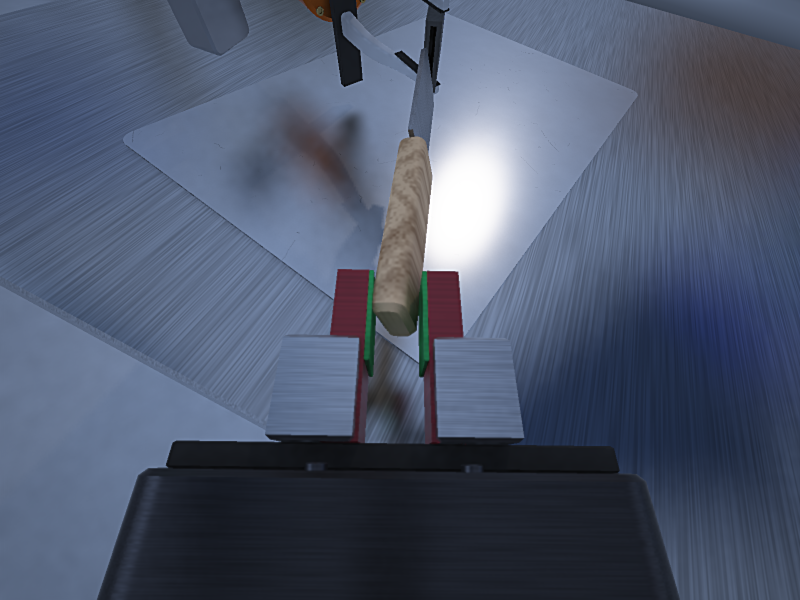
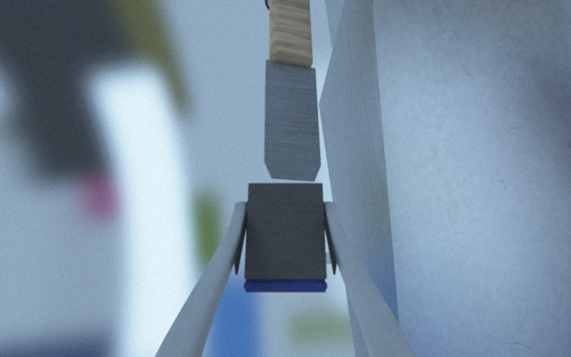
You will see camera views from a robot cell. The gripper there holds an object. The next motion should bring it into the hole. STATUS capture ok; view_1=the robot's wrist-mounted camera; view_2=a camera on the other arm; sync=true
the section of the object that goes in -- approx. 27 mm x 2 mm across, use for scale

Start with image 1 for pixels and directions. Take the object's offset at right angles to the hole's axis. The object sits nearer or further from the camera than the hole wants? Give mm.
Further, 3.6 mm.
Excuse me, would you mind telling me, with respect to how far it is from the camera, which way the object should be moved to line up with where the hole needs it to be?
Nearer the camera
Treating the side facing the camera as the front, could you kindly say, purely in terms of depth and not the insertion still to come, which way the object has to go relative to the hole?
Toward the front
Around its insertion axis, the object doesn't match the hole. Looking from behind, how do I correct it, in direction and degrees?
Clockwise by 14.5°
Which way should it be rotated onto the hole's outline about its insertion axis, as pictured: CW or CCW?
CW
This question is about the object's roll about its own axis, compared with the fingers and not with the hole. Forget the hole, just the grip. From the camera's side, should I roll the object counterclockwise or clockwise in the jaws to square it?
clockwise
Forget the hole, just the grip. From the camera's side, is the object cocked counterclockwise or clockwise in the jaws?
counterclockwise
